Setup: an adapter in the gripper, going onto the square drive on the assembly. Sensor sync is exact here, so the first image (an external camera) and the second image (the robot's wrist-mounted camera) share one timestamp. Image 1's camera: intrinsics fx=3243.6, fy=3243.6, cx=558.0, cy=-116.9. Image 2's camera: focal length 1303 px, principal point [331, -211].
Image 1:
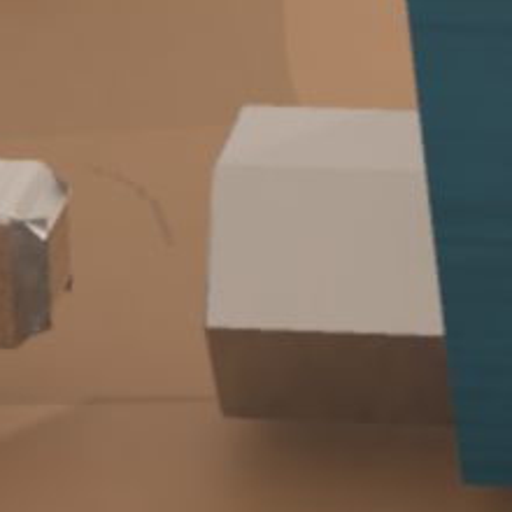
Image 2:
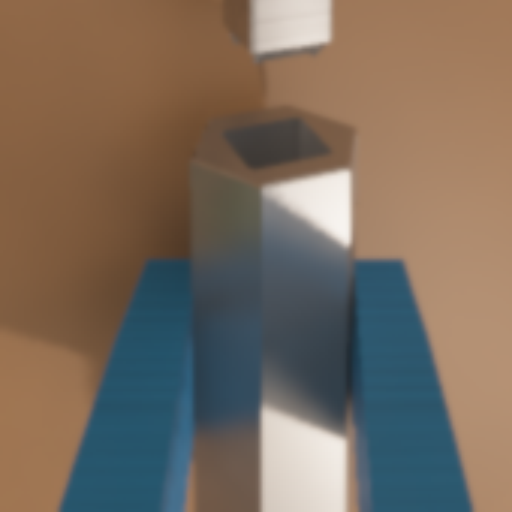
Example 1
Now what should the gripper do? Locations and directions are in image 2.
It's lined up and straight, so guide it straight on.
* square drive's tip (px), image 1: [59, 255]
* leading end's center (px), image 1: [229, 259]
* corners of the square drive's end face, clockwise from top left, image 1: [70, 176], [74, 285], [48, 336], [43, 223]
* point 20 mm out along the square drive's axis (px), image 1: [367, 267]
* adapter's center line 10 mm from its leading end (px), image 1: [384, 265]
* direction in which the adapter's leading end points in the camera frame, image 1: [-1.00, -0.03, 0.07]
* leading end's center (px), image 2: [276, 142]
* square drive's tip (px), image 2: [276, 48]
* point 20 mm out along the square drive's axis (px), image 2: [275, 214]
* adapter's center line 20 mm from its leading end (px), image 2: [275, 304]
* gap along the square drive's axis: 11.1 mm
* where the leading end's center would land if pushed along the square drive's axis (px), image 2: [276, 48]
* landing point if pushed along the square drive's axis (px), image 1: [59, 253]
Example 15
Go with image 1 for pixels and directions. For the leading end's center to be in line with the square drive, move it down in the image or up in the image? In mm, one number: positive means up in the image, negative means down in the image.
-0.2
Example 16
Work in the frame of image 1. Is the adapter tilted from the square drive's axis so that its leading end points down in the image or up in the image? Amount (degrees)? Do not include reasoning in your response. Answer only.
0°
